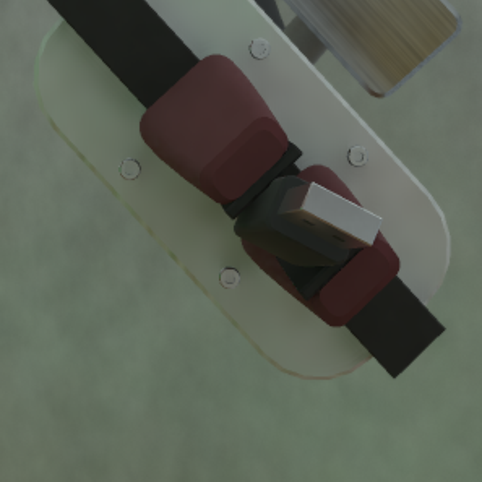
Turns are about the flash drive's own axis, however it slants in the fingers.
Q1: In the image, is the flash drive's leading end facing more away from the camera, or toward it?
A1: toward

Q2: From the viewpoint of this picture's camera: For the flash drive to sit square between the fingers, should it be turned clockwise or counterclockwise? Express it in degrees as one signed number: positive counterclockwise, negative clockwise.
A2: -20

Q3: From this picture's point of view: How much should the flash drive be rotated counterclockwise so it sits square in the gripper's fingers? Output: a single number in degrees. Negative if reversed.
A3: -20

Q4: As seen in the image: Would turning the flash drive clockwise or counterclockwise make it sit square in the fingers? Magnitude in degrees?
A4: clockwise, 20°
